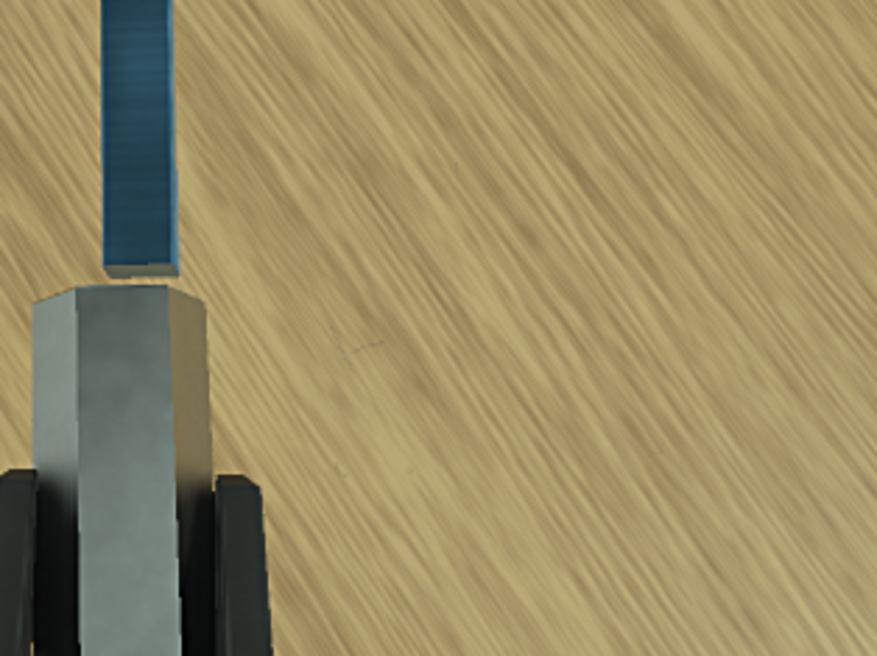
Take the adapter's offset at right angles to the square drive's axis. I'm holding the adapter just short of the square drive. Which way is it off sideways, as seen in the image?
Left.
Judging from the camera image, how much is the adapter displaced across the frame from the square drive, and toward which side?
2 mm toward the left
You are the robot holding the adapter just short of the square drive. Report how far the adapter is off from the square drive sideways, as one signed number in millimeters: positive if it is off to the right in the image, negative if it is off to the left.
-2 mm
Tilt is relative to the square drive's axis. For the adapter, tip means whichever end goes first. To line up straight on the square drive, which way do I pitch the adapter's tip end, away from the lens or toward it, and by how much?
Toward the lens, 3°
